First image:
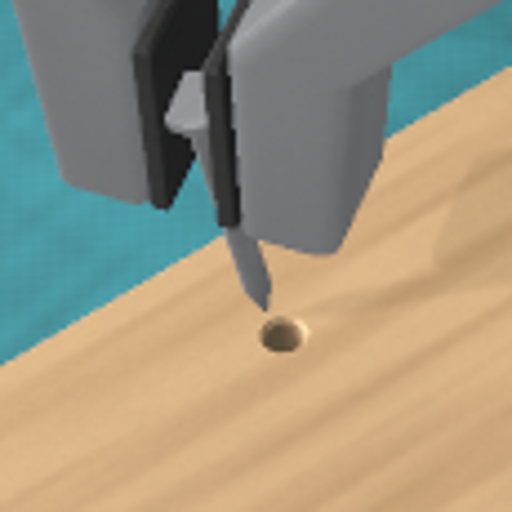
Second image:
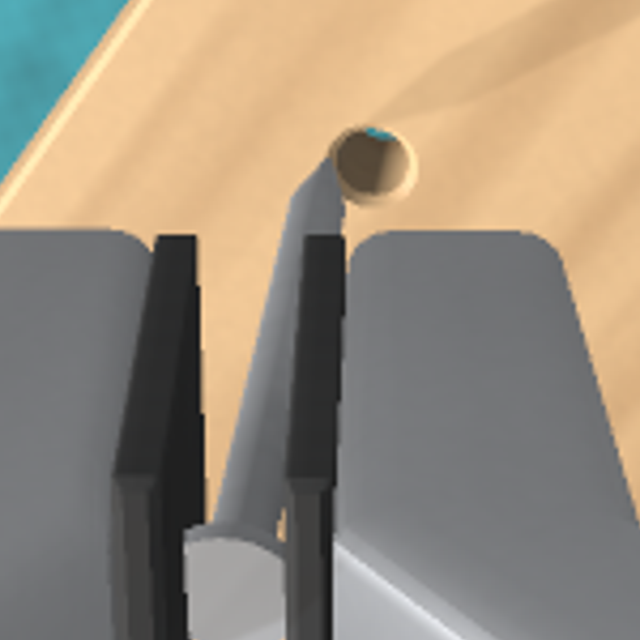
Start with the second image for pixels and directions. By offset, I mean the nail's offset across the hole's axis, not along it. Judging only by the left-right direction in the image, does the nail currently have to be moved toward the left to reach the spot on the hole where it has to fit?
No
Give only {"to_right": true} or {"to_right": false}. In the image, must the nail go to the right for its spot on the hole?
{"to_right": true}
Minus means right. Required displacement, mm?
-2 mm
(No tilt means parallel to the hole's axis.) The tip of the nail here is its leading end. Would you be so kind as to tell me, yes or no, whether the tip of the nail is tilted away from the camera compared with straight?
No
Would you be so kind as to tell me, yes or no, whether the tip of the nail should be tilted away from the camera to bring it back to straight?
Yes
